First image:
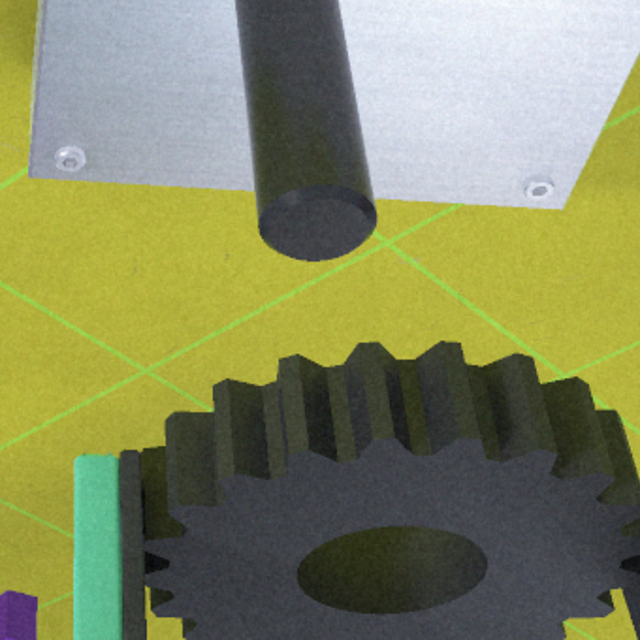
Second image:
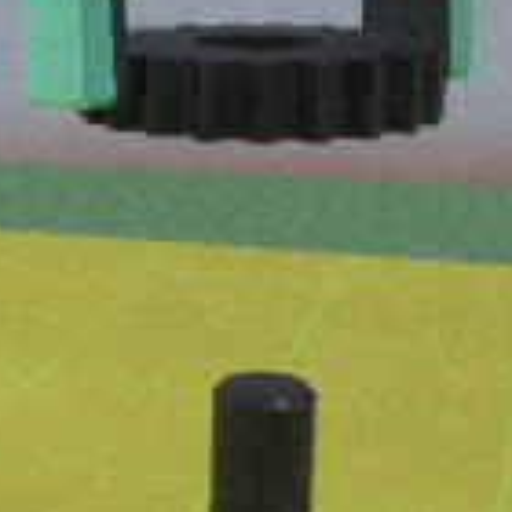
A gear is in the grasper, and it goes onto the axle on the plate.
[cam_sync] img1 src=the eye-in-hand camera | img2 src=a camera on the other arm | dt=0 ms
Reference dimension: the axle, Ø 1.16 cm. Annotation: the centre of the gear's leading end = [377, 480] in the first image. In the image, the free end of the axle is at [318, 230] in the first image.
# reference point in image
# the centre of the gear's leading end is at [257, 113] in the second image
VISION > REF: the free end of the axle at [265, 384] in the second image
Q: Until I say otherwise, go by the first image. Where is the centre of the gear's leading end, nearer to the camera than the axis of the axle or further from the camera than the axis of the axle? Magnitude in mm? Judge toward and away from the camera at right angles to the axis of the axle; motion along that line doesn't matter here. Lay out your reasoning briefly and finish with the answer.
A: The first image: leading end at [377, 480], axle at [318, 230]
The second image: leading end at [257, 113], axle at [265, 384]
Let g be the gap along the axis, d the offset away from the first image's camera, and s the offset to the right in the first image
s ≈ 1.9 mm
In the first image it looks 20.4 mm out along the axis: 0.78 g + 0.62 d - 0.01 s = 20.4
In the second image it looks 29.4 mm out along the axis: 0.95 g - 0.21 d + 0.23 s = 29.4
Solving: g = 29.5 mm, d = -4.2 mm
Final answer: nearer, 4.2 mm
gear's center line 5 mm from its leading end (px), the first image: [386, 538]
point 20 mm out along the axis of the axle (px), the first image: [343, 409]
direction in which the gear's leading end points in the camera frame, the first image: [0.02, -0.70, 0.71]
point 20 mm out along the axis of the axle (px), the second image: [271, 208]
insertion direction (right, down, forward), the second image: [0.01, 0.96, 0.28]
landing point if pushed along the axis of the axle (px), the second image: [248, 372]
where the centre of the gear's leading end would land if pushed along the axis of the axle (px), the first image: [334, 200]
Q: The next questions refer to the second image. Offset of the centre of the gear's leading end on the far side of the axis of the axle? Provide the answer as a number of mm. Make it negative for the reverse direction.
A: 4.3
